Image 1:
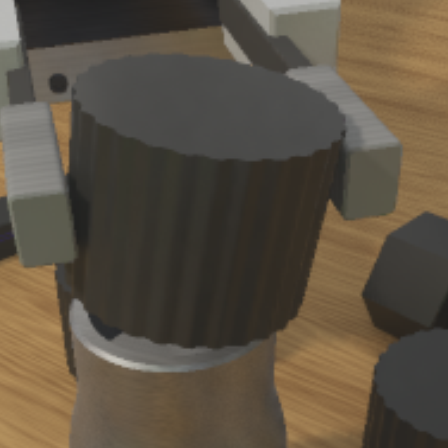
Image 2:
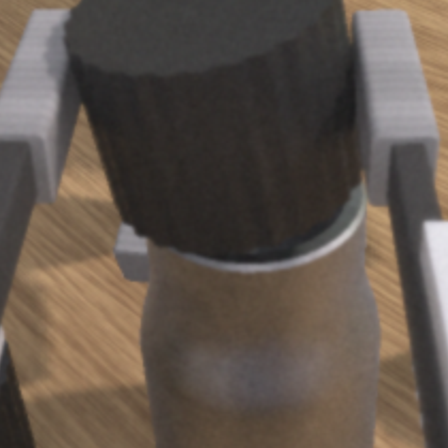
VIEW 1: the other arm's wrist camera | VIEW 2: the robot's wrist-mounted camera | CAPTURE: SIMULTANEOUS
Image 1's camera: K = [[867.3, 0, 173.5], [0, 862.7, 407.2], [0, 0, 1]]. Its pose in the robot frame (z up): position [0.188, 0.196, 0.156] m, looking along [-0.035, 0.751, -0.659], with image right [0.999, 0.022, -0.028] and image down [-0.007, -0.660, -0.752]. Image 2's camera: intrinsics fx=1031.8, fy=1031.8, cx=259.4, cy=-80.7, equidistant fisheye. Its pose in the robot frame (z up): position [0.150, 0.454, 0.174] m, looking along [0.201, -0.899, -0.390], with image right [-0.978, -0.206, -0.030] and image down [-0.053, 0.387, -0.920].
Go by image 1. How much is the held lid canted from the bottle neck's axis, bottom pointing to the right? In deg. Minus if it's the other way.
-8
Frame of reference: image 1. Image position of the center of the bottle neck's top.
x=173, y=304
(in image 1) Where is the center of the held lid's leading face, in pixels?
x=184, y=278
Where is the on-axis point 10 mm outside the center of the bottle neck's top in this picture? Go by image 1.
x=171, y=255
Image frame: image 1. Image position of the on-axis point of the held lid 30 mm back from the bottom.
x=209, y=110
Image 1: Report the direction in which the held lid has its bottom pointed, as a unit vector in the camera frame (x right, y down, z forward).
[-0.12, 0.76, 0.64]
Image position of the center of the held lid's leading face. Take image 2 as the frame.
x=239, y=169
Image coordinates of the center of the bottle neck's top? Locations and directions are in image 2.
x=254, y=192
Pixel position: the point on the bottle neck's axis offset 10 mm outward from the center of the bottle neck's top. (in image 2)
x=251, y=143
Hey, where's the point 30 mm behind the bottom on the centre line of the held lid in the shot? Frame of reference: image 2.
x=201, y=8
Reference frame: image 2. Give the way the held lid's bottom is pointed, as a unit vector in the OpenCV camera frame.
[0.18, 0.91, 0.38]
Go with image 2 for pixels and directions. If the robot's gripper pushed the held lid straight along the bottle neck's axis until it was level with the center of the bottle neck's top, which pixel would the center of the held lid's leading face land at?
x=240, y=193
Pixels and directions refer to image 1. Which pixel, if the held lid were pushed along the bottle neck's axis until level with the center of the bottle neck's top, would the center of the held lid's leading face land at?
x=185, y=301
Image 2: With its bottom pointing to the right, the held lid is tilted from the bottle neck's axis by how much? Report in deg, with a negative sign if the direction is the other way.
8
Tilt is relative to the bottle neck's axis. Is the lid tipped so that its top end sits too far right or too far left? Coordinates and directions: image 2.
left
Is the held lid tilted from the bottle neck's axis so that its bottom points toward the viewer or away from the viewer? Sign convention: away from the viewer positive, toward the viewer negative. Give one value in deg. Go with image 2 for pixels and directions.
-1
